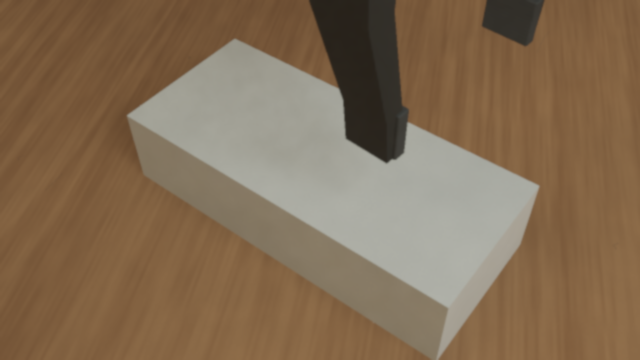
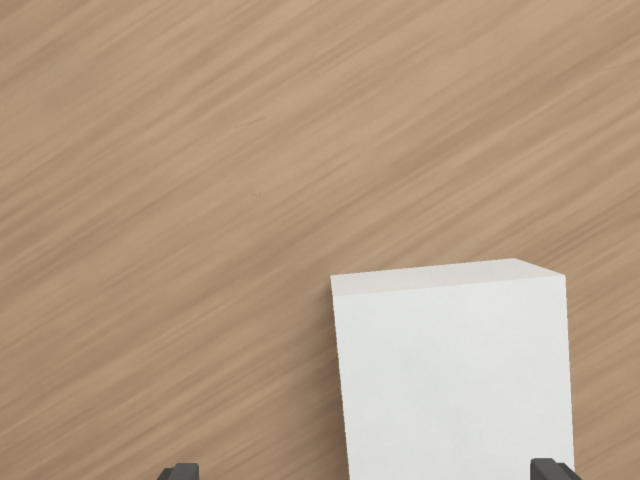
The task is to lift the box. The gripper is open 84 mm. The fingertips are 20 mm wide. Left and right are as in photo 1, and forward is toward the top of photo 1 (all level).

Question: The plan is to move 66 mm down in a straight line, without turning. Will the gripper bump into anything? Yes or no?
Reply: Yes
